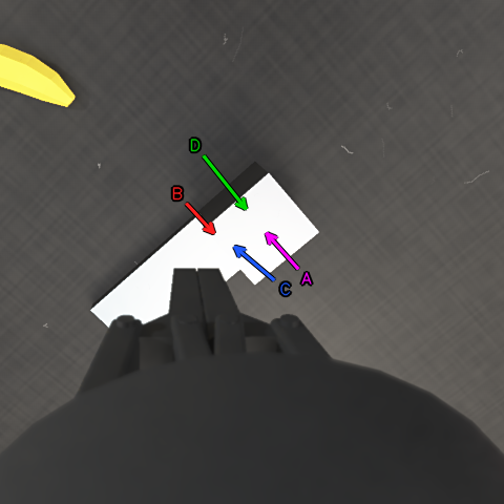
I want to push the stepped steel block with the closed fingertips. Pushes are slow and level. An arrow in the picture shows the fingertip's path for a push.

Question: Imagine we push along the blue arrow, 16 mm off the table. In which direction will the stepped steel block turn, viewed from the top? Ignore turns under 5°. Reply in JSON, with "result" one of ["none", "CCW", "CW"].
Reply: {"result": "none"}
